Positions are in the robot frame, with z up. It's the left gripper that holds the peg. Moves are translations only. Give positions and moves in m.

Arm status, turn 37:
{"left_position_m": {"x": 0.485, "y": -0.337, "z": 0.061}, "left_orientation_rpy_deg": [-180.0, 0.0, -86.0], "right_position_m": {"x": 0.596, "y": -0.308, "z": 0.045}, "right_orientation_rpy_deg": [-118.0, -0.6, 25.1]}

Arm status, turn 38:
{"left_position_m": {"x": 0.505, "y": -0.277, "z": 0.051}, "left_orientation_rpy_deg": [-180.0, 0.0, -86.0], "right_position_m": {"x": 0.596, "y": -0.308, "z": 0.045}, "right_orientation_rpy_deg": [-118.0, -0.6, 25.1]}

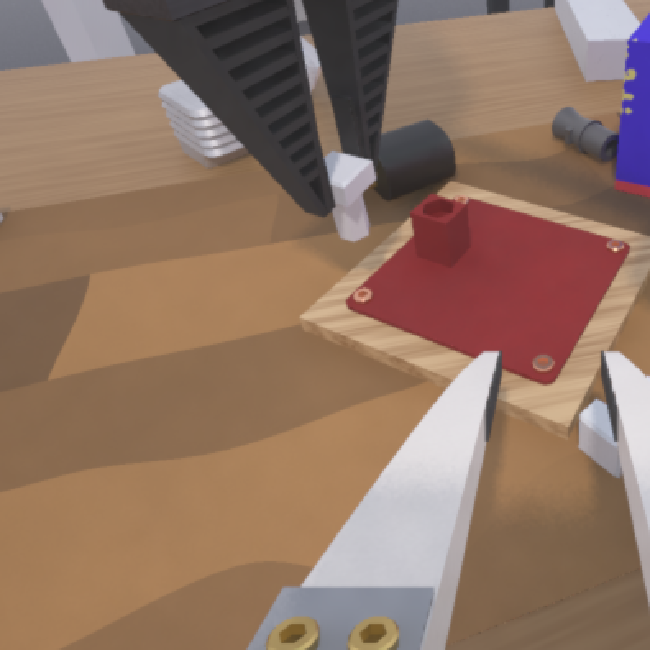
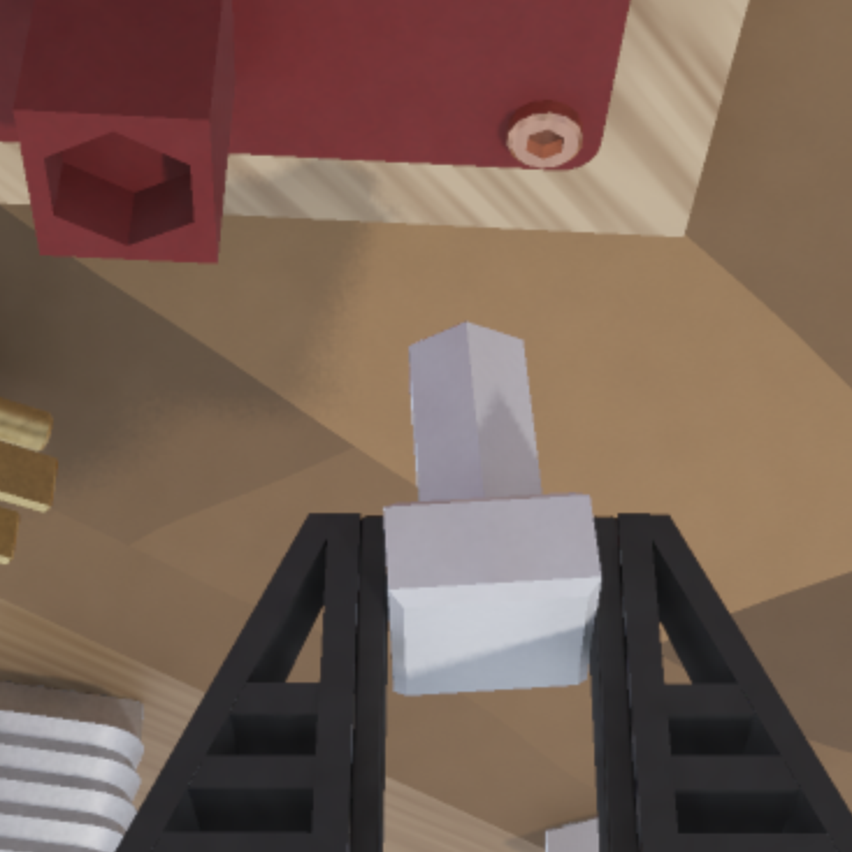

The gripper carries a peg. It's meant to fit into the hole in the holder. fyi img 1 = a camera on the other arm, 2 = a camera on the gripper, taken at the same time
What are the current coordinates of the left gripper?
{"x": 0.505, "y": -0.277, "z": 0.051}
